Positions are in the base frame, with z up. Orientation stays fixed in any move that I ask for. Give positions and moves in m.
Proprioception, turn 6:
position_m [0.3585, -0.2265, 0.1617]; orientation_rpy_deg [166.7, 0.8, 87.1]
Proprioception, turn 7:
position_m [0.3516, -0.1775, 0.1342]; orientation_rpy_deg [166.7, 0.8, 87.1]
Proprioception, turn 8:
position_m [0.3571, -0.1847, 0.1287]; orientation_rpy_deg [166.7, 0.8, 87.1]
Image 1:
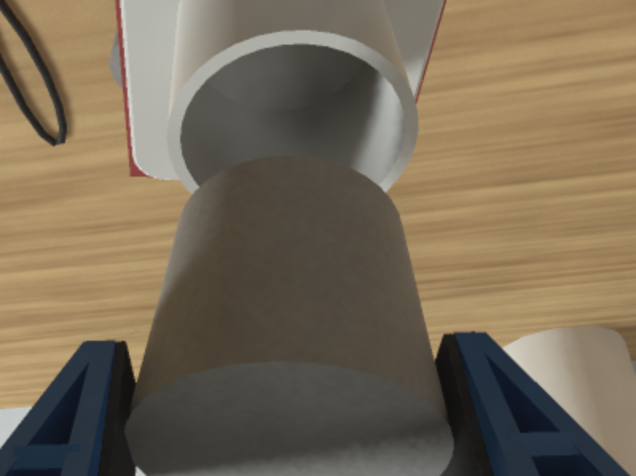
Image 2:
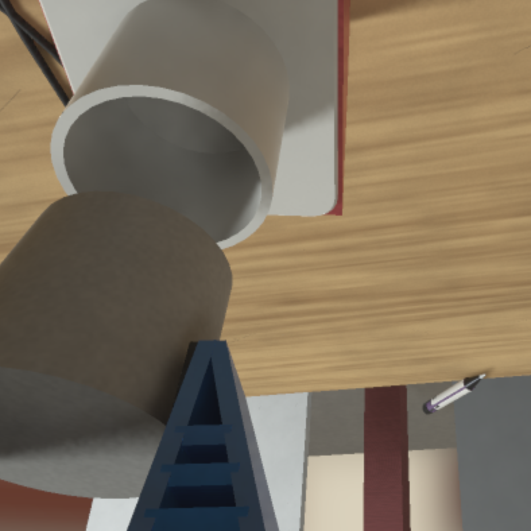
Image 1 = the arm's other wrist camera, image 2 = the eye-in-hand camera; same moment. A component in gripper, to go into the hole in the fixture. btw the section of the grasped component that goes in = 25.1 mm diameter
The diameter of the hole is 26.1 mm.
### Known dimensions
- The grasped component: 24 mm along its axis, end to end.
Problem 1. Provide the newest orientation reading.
[166.7, 0.8, 87.1]
